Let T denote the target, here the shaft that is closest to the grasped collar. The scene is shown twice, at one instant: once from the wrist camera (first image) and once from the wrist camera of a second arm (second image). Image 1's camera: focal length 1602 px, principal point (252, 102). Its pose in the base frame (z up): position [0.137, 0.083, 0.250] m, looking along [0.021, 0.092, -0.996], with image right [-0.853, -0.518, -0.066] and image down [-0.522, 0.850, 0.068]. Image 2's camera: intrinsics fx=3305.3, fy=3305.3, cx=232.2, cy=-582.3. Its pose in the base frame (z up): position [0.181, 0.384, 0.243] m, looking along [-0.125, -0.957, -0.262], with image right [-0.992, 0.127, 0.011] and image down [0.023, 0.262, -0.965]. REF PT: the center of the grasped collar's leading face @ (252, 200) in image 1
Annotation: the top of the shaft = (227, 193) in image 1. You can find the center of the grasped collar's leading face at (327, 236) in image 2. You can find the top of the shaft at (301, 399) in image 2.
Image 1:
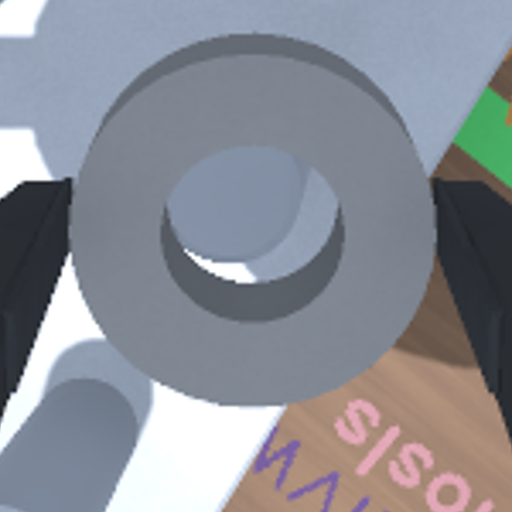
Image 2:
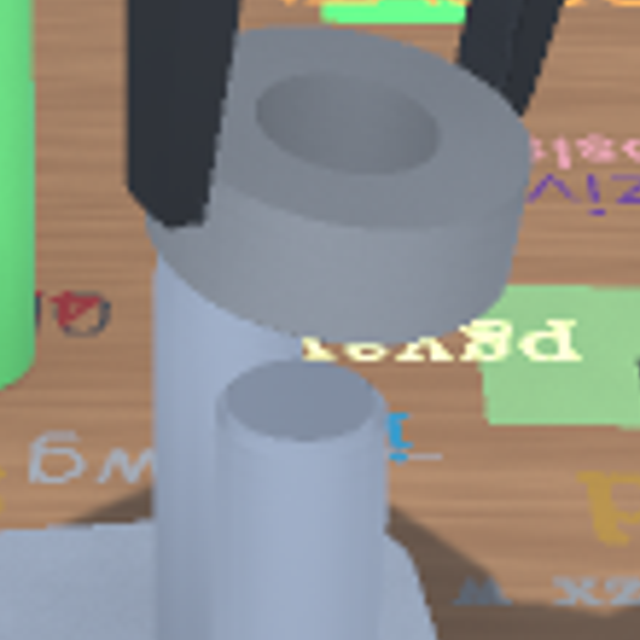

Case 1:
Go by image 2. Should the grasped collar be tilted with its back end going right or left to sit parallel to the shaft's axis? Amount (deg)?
8 degrees left
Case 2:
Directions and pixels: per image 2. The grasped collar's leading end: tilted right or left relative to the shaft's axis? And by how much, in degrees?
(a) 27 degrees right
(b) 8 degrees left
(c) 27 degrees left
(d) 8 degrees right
b
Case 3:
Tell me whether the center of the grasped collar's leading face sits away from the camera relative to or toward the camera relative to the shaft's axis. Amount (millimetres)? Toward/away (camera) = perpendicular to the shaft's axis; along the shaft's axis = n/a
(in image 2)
3.4 mm away
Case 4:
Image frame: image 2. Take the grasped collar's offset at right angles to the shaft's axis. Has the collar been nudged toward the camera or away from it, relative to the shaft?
Away from it
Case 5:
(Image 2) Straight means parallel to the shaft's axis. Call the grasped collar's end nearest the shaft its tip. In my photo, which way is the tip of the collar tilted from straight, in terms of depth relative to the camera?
Away from the camera
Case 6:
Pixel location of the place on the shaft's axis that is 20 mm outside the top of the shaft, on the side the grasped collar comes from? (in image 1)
(211, 218)
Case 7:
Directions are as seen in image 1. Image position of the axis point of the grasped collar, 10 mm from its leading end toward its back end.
(252, 228)
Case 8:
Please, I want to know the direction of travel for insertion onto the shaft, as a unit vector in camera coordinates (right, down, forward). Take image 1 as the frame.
[0.07, -0.07, 1.00]
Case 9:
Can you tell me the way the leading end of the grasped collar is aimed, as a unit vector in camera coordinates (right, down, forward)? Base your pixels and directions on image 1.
[0.00, -0.20, 0.98]
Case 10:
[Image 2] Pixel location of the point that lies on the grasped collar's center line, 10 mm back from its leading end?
(343, 144)
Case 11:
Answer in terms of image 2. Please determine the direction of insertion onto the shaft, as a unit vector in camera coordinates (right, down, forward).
[-0.01, 0.96, 0.26]
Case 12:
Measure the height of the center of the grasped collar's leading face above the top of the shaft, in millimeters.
15.3
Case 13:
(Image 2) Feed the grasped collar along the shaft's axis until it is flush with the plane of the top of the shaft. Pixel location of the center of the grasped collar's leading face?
(324, 380)
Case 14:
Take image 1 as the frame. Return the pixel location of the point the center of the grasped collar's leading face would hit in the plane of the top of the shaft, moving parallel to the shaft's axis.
(261, 183)
